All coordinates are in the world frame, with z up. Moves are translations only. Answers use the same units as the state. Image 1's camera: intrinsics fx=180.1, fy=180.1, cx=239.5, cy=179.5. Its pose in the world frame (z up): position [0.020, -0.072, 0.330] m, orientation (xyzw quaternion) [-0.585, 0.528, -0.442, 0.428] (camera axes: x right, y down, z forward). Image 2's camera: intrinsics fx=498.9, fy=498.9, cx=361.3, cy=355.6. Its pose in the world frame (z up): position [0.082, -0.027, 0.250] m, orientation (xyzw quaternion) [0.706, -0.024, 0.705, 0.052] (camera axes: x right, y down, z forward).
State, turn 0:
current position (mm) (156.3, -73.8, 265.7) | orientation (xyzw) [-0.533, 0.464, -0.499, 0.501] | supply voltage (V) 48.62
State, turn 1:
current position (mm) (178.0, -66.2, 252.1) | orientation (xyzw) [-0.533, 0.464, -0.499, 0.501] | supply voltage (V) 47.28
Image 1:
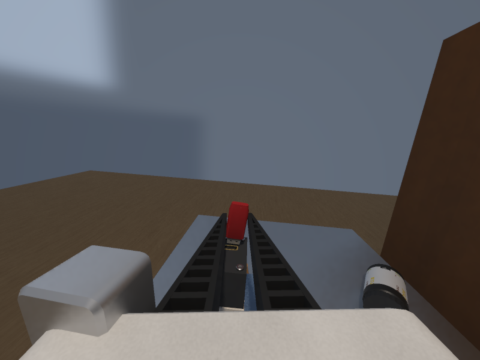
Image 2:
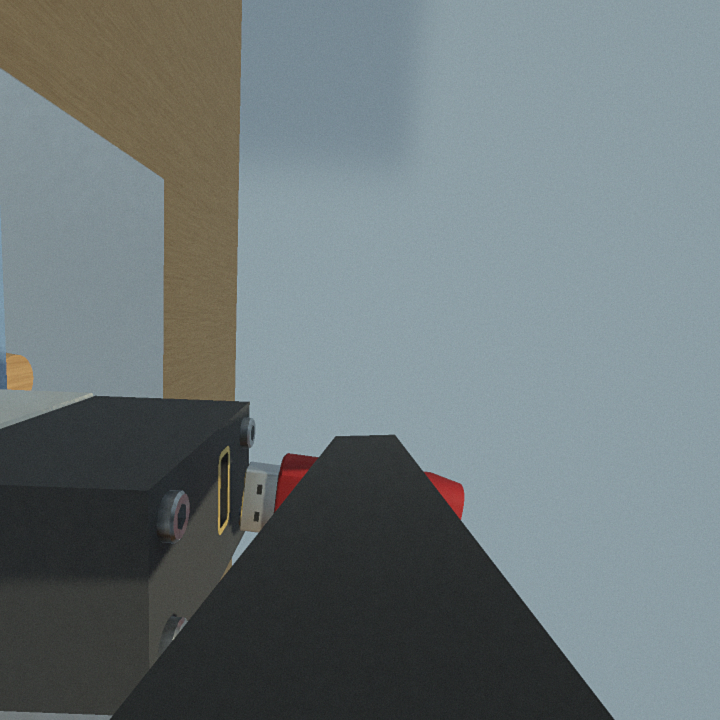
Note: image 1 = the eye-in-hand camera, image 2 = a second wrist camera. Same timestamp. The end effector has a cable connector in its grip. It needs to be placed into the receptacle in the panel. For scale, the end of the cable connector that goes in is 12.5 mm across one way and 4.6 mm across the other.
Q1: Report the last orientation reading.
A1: [-0.533, 0.464, -0.499, 0.501]

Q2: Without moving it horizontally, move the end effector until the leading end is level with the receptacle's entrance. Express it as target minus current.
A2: (0.0, 0.0, -2.9)
